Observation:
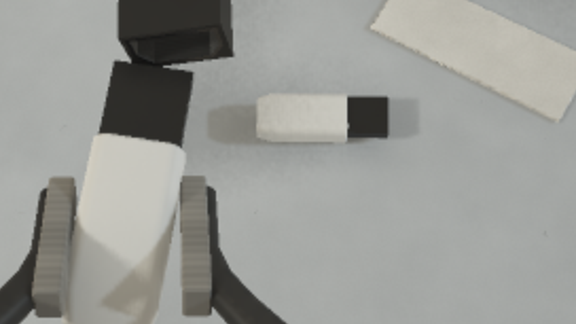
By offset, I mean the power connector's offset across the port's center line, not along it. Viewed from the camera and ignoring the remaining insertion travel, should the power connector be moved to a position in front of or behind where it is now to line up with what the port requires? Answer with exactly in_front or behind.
in_front

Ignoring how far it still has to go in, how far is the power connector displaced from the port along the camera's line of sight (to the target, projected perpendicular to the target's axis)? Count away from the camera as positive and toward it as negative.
+8.5 mm

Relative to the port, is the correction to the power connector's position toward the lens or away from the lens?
Toward the lens

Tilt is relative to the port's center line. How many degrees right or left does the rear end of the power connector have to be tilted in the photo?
10° right.

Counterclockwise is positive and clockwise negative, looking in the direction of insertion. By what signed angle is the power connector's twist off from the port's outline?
-14°

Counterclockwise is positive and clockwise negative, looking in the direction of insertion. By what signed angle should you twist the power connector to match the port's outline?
+14°

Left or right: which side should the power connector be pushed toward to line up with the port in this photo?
right

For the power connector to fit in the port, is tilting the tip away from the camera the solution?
Yes

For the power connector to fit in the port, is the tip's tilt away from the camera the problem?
No
